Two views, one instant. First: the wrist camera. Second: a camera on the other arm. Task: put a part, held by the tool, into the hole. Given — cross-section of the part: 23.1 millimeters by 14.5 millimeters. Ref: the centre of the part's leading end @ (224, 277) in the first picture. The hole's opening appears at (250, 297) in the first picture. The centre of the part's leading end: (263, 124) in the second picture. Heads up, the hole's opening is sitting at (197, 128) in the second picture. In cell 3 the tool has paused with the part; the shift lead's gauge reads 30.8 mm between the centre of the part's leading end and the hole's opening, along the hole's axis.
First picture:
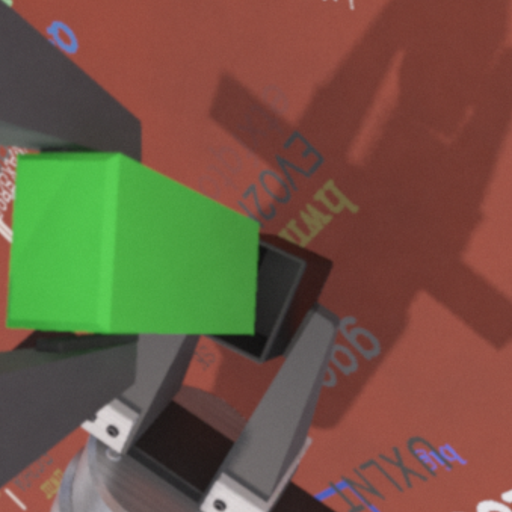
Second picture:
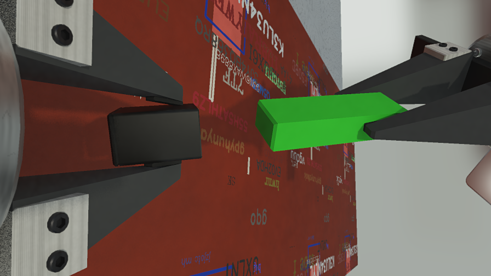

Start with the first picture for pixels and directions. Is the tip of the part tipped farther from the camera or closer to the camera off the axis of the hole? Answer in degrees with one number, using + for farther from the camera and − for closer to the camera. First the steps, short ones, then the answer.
If it were straight, the part would be seen about 19° from end-on
It's seen about 17° from end-on
Its rear end leans 19 - 17 = 2° closer to the camera, so its tip points farther from the camera
Answer: 2
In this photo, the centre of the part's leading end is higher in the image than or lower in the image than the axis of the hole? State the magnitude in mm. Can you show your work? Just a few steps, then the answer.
Tip at (224, 277), hole at (250, 297)
Gap along the axis ≈ 30.8 mm
Pushed straight in, it lands at (265, 275)
Its miss has a component of 20.0 px up in the image
Scale that way ≈ 4.07 px/mm
Offset = 20.0 / 4.07 = 4.9 mm
Answer: 4.9 mm higher
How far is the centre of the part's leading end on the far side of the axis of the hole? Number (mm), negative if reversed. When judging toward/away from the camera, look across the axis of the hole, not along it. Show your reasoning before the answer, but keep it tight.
The first picture: tip at (224, 277), hole at (250, 297)
The second picture: tip at (263, 124), hole at (197, 128)
Let g be the gap along the axis, d the offset away from the first picture's camera, and s the offset downward in the first picture
s ≈ -4.9 mm
In the first picture it looks 4.8 mm out along the axis: 0.3 g + 0.95 d + 0.04 s = 4.8
In the second picture it looks 30.3 mm out along the axis: 1.0 g + 0.04 d + 0.05 s = 30.3
Solving: g = 30.7 mm, d = -4.4 mm
Answer: -4.4
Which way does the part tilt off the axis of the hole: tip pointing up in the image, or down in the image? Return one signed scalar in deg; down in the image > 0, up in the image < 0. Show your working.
Tip at (224, 277)
50 mm back along its center line: (130, 256)
If it were straight, that would be at (118, 282)
The difference has a component of 25.0 px up in the image
At about 6.46 px/mm, that's 25.0 / 6.46 = 3.9 mm
Its rear end leans asin(3.9 / 50) = 4° that way, so its tip points down in the image
Answer: 4
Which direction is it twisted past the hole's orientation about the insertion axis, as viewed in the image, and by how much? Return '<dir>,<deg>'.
counterclockwise,23
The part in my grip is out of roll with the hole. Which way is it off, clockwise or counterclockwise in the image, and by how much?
Counterclockwise, by 23°.
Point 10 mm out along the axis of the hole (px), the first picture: (237, 298)
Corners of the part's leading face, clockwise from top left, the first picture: (199, 228), (254, 229), (249, 328), (194, 325)
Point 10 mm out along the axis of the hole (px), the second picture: (221, 126)
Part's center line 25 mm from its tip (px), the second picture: (311, 120)
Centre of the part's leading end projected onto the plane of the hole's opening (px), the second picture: (196, 129)
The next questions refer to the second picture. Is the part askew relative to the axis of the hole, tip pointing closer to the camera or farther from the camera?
Closer
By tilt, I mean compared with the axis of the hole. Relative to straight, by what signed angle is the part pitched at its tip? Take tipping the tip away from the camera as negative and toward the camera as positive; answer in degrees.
+5°
